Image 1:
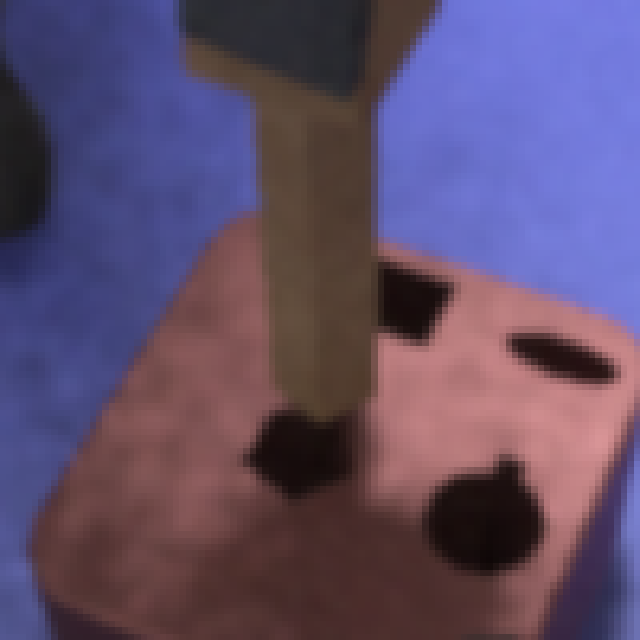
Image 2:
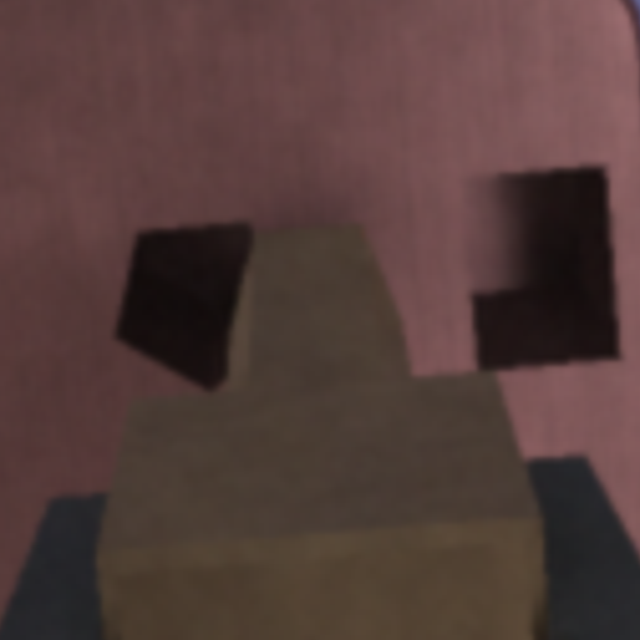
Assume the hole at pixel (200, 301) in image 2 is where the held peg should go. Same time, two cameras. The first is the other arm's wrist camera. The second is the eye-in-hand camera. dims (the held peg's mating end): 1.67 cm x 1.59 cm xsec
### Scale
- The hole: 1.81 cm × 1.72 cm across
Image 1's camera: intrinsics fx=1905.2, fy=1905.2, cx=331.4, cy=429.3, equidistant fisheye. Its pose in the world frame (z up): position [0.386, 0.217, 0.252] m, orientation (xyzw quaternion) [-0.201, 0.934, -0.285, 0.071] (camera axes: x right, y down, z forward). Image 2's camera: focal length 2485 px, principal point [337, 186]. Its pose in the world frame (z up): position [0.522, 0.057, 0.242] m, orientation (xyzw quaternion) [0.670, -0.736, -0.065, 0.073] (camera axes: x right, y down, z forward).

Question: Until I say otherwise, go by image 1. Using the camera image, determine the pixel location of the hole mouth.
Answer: [300, 452]

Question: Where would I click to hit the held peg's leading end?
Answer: [326, 377]

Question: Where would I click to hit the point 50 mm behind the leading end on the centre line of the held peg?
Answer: [319, 165]

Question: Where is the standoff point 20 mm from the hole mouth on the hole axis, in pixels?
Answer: [295, 378]

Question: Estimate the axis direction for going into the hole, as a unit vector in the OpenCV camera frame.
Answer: [0.02, 0.56, 0.83]

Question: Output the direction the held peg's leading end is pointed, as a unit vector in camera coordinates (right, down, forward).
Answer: [0.02, 0.56, 0.83]

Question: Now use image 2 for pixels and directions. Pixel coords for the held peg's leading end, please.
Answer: [314, 298]

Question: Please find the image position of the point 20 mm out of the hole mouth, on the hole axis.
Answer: [193, 353]

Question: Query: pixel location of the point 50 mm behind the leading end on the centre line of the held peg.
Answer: [321, 452]

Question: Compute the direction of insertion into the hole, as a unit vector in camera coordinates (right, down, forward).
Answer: [-0.02, -0.19, 0.98]

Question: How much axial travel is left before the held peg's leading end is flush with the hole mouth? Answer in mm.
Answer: 5 mm

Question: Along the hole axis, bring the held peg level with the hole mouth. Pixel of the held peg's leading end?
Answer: [313, 285]

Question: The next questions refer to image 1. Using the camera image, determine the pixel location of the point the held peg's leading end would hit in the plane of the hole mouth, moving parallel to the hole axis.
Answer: [327, 397]

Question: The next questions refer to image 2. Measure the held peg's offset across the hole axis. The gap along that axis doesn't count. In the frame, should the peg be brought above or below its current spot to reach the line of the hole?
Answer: Below

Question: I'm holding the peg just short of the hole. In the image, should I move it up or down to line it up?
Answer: down

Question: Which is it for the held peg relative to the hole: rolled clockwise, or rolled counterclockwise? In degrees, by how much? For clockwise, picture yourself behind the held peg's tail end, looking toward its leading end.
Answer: clockwise, 1°

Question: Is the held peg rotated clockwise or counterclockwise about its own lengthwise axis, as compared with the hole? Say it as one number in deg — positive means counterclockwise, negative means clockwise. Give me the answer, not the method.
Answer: -1

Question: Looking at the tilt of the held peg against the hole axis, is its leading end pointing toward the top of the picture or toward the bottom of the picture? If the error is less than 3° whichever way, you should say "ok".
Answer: ok

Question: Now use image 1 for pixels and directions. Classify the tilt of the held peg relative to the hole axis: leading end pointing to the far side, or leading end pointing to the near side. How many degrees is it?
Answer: 0°
